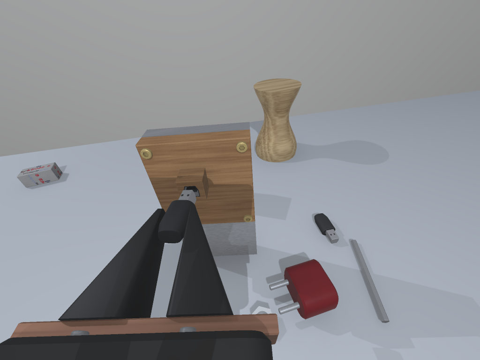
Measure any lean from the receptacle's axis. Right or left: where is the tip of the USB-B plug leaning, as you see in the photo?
right
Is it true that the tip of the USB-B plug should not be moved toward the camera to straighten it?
No
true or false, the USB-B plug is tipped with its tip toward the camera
false
